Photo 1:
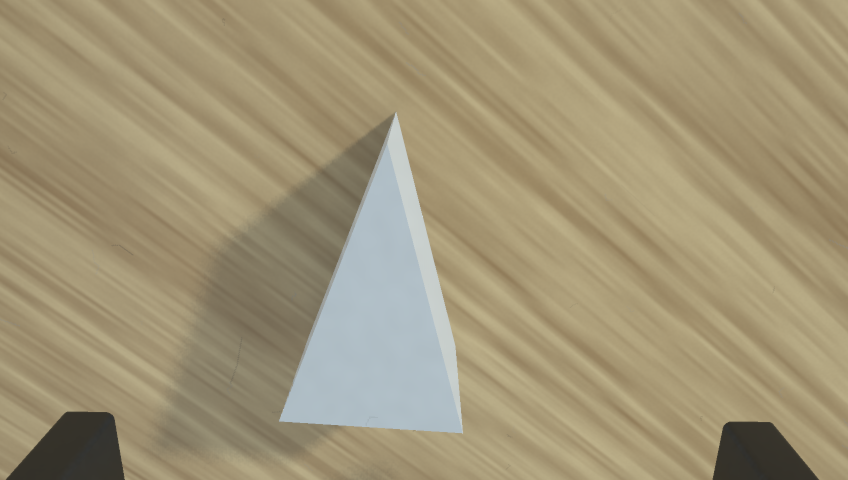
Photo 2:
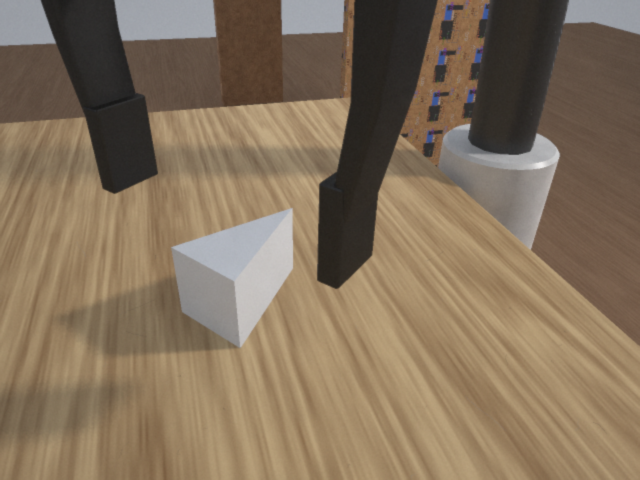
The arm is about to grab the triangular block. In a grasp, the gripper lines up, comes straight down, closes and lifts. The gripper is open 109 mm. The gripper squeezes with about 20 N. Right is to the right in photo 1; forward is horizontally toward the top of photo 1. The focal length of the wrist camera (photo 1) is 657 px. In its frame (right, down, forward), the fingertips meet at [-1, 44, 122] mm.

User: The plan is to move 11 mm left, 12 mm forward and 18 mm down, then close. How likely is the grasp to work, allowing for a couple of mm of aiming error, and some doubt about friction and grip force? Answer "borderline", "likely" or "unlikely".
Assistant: unlikely

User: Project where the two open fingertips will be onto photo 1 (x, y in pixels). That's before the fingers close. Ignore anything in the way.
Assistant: [100, 363] and [631, 371]

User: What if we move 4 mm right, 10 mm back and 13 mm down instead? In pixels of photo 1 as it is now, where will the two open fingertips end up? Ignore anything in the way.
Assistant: [176, 467] and [695, 474]
